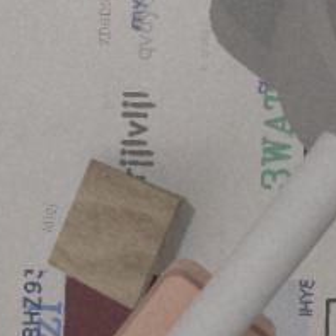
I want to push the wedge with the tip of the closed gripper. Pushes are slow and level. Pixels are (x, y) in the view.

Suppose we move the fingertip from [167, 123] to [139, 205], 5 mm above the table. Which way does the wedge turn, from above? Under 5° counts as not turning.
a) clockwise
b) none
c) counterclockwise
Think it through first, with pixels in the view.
In the view, it goes mostly down.
The center of mass is at [126, 236].
The push's line passes through the center of mass.
Pushing down, through the center of mass, slides it with almost no turn.
Answer: b
